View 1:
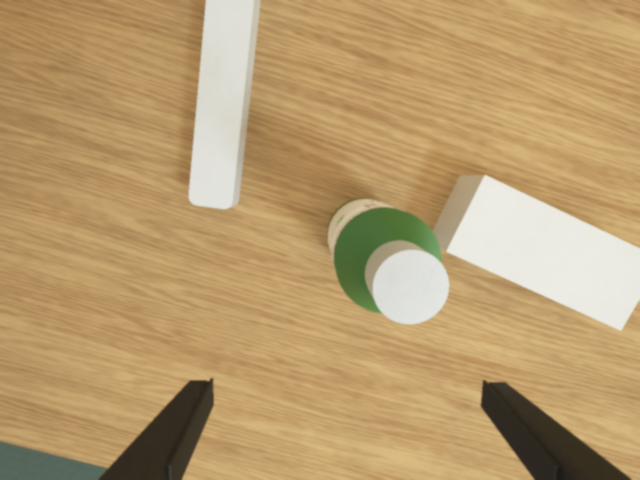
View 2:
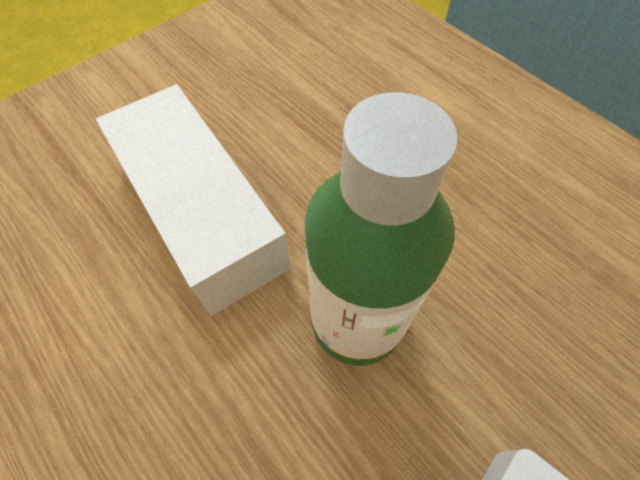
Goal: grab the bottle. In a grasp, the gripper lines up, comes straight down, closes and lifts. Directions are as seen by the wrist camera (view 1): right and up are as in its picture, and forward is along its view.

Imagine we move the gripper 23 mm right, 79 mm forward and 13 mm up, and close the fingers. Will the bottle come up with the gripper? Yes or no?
No

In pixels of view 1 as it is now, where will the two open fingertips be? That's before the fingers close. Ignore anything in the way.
[311, 295] and [460, 297]
